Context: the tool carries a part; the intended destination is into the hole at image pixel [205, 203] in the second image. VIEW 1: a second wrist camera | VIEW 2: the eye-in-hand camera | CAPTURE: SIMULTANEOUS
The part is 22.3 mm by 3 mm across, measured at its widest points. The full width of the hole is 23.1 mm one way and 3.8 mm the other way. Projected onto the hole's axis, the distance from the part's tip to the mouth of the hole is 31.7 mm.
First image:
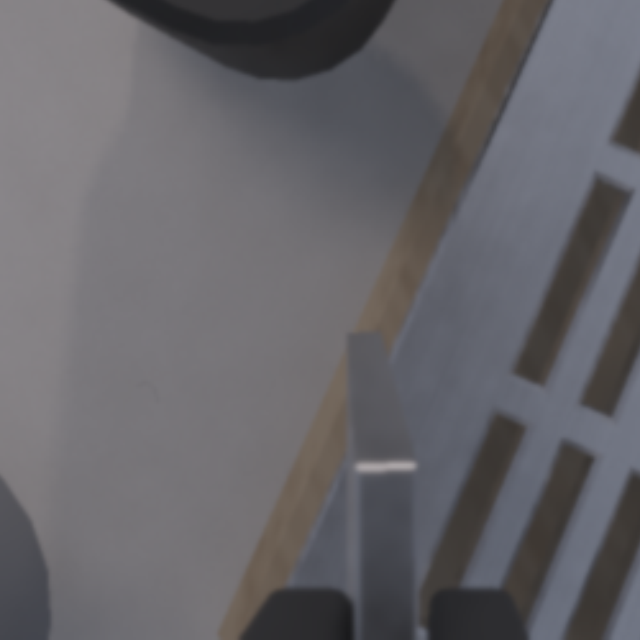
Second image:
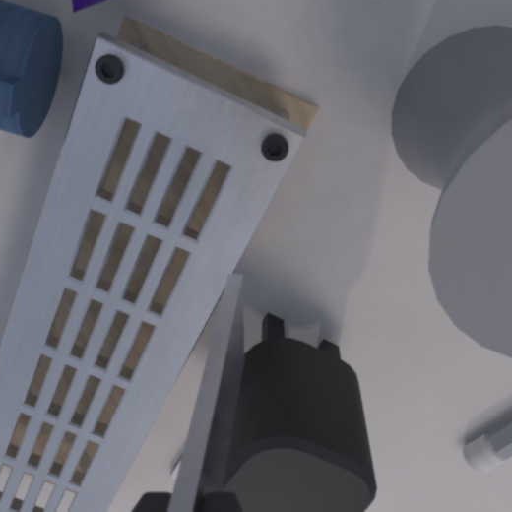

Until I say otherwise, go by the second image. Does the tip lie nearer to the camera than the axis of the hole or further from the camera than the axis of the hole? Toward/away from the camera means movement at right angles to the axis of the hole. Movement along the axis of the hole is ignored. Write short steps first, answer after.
The second image: tip at [236, 317], hole at [205, 203]
The first image: tip at [364, 464], hole at [468, 524]
Let g be the gap along the axis, d the offset away from the second image's camera, and s the offset to the right in the second image
s ≈ 14.6 mm
In the second image it looks 20.3 mm out along the axis: 0.44 g + 0.89 d - 0.1 s = 20.3
In the first image it looks -7.9 mm out along the axis: 0.23 g - 0.78 d - 0.59 s = -7.9
Solving: g = 32.1 mm, d = 8.6 mm
=> Further
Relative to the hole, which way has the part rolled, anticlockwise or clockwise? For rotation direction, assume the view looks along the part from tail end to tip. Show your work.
Across its tip, its midline runs from [230, 317] to [243, 318]
Matched to the hole, that would run from [230, 315] to [243, 320]
So it's rolled about 25° anticlockwise
=> Anticlockwise
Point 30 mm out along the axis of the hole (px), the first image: [498, 603]
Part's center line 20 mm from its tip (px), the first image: [369, 516]
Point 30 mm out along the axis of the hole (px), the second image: [182, 261]
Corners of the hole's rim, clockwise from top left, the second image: [216, 161], [230, 168], [195, 241], [182, 235]
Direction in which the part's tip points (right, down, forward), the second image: [0.12, -0.47, 0.88]
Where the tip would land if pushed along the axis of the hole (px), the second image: [251, 247]
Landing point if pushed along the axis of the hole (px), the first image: [358, 407]
